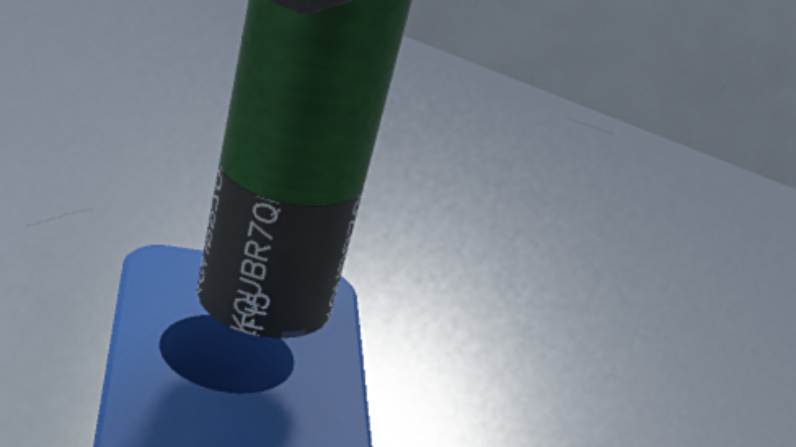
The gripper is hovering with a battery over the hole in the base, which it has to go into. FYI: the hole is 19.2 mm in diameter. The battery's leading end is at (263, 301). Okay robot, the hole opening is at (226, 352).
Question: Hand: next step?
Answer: Shift the battery 3.5 mm left and 1.7 mm away from the camera. Then push it straight in.

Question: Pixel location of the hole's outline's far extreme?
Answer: (234, 316)

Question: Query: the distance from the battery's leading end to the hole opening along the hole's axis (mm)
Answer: 10.3 mm

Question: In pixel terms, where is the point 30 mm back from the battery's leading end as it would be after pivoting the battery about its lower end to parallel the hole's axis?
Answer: (309, 91)

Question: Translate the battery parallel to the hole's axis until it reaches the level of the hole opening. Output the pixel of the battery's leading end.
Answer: (249, 364)
